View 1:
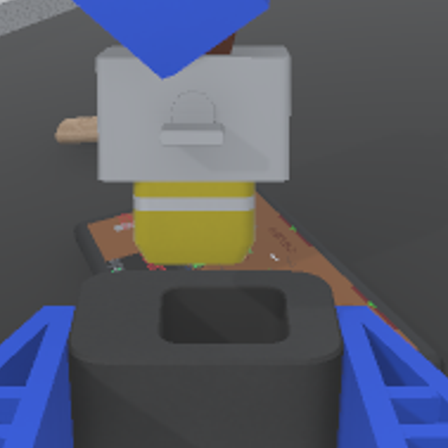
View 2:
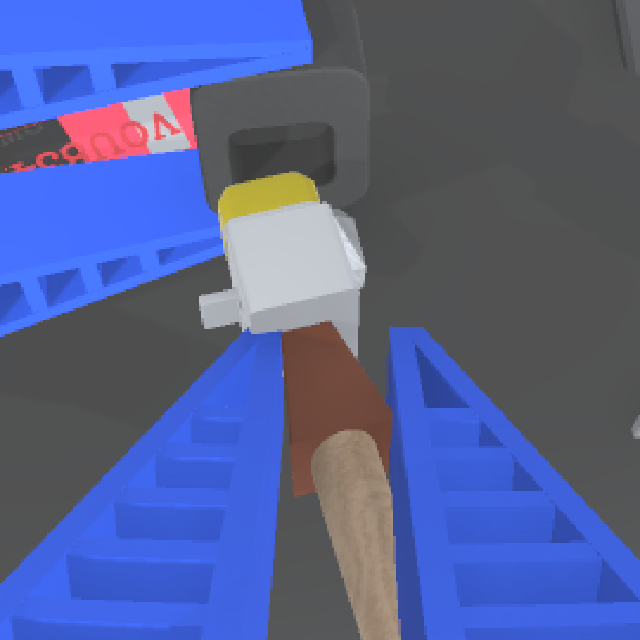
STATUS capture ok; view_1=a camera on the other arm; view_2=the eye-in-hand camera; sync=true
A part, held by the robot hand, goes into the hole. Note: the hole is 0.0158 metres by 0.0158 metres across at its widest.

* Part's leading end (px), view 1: [195, 251]
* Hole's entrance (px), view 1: [223, 313]
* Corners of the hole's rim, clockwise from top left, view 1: [163, 286], [282, 286], [290, 342], [158, 342]
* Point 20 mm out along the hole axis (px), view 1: [224, 163]
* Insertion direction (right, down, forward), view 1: [0.00, 0.92, 0.39]
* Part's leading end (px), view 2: [263, 202]
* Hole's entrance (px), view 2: [282, 160]
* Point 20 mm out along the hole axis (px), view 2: [295, 270]
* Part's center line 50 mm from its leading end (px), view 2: [361, 518]
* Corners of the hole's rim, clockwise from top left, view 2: [225, 132], [333, 121], [334, 185], [234, 196]
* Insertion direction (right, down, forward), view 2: [-0.13, -0.83, 0.54]
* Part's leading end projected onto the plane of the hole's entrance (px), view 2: [258, 148]
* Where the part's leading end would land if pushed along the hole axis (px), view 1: [195, 325]
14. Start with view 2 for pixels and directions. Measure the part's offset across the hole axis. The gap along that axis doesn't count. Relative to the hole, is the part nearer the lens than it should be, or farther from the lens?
Nearer
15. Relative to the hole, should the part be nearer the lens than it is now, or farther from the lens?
Farther
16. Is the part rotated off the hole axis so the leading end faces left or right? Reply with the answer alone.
Left
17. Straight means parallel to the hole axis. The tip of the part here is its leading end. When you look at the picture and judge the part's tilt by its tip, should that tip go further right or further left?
The tip should go further right.
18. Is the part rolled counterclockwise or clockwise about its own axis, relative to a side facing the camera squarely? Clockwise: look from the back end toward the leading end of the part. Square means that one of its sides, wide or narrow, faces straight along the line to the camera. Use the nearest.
Clockwise
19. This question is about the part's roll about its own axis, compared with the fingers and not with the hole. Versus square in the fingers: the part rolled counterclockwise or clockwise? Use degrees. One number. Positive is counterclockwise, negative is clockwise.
0
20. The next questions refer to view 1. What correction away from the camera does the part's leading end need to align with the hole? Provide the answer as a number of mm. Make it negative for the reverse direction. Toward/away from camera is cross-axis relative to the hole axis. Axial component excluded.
+3.5
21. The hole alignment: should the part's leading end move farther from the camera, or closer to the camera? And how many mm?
Farther, 3.5 mm
